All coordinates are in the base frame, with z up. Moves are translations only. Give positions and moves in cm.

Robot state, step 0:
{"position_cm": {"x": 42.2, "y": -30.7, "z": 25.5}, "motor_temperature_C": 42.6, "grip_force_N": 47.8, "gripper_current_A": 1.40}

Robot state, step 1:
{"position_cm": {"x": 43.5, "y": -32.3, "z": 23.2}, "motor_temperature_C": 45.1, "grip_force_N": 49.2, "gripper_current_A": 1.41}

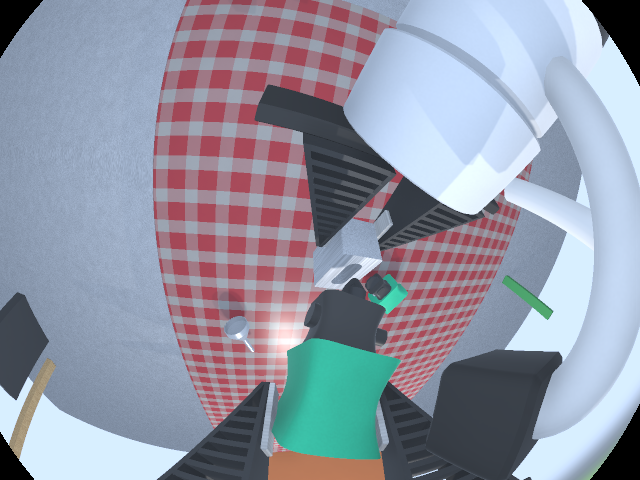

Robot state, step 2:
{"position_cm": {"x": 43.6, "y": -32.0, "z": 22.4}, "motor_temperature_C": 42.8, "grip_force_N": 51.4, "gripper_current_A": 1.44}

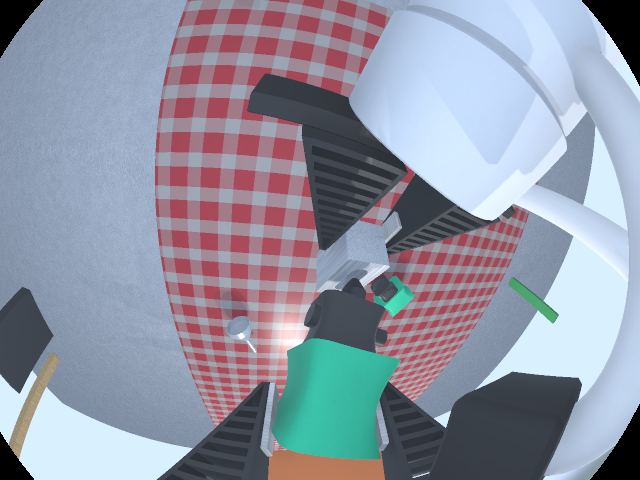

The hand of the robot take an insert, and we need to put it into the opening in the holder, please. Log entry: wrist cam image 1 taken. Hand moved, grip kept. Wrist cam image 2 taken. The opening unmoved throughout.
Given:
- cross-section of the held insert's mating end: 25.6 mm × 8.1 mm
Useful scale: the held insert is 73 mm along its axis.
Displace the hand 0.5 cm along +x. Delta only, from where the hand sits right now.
{"x": 0.5, "y": 0.0, "z": 0.0}
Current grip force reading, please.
51.4 N
